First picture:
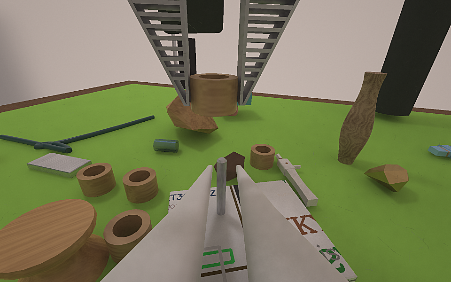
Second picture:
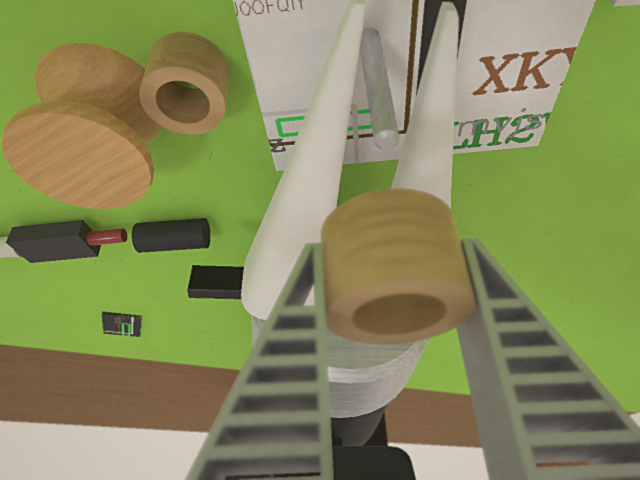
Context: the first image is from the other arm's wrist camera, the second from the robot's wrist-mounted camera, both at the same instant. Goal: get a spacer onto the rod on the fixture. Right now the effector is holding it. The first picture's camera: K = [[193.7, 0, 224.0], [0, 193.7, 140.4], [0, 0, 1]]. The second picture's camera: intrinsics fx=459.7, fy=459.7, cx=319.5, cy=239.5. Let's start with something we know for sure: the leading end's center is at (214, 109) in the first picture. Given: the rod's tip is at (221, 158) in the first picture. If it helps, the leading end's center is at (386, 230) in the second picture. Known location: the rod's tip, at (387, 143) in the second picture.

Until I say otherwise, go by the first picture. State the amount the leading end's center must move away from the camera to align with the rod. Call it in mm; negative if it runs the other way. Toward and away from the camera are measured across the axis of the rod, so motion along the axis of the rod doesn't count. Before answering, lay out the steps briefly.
The first picture: leading end at (214, 109), rod at (221, 158)
The second picture: leading end at (386, 230), rod at (387, 143)
Let g be the gap along the axis, d the offset away from the first picture's camera, and s the offset to the right in the first picture
s ≈ -4.7 mm
In the first picture it looks 27.7 mm out along the axis: 0.85 g + 0.52 d + 0.01 s = 27.7
In the second picture it looks 16.3 mm out along the axis: 0.7 g - 0.68 d + 0.21 s = 16.3
Solving: g = 29.6 mm, d = 5.0 mm
Answer: -5.0
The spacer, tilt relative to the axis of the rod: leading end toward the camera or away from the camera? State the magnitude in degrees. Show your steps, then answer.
If it were straight, the spacer would be seen about 73° from end-on
It's seen about 73° from end-on
Its tail end leans 73 - 73 = 0°
Answer: 0°
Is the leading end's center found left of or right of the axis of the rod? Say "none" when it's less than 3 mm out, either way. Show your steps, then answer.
Leading end at (214, 109), rod at (221, 158)
Gap along the axis ≈ 29.6 mm
Pushed straight on, it lands at (214, 154)
Its miss has a component of 7.6 px left
Scale that way ≈ 1.61 px/mm
Offset = 7.6 / 1.61 = 4.7 mm
Answer: left
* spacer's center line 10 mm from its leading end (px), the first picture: (214, 91)
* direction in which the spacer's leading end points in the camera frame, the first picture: [-0.02, 0.90, 0.44]
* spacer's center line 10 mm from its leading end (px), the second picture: (392, 275)
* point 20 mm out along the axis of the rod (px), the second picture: (398, 208)
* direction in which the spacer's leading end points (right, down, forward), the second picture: [-0.04, -0.82, 0.57]
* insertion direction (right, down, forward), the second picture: [-0.04, -0.82, 0.57]
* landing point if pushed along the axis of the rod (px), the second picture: (371, 126)
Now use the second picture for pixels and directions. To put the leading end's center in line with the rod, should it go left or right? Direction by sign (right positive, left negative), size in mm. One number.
3.1
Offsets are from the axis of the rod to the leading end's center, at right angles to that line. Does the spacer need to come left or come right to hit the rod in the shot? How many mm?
Right, 3.1 mm
